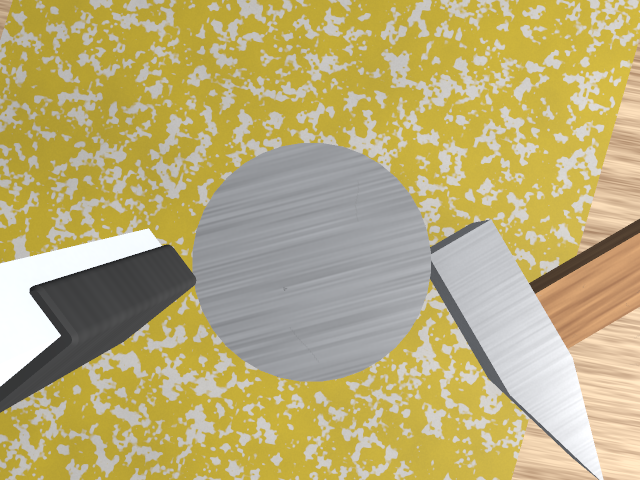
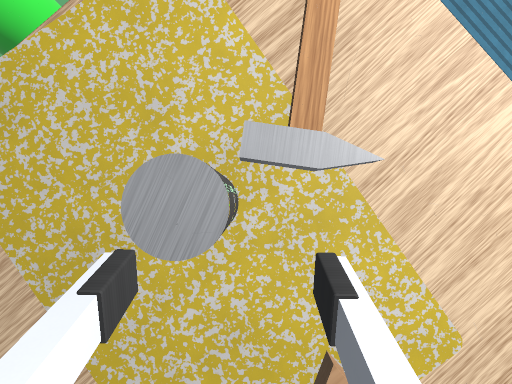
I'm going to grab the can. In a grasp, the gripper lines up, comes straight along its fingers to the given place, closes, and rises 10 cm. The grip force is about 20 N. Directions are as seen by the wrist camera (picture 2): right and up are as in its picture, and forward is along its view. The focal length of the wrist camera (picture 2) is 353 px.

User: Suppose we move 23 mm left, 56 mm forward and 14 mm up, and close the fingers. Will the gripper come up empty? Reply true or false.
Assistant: false

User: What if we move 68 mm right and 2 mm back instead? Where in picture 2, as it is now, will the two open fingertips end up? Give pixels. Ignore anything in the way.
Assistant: [302, 272] and [480, 274]

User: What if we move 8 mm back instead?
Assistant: [130, 275] and [317, 278]

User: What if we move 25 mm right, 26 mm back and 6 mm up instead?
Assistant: [185, 271] and [400, 275]

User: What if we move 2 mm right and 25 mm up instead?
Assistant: [141, 210] and [318, 213]
